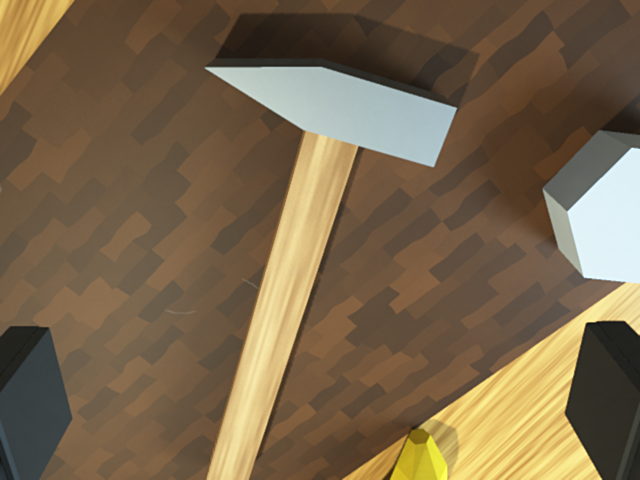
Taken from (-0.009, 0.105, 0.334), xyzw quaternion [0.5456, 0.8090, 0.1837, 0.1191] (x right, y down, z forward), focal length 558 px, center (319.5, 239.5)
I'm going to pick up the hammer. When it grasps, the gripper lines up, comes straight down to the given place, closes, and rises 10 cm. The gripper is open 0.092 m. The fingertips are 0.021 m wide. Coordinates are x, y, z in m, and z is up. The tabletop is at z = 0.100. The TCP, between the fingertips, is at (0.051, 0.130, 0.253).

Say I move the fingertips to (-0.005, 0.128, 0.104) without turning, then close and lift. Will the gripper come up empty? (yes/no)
yes
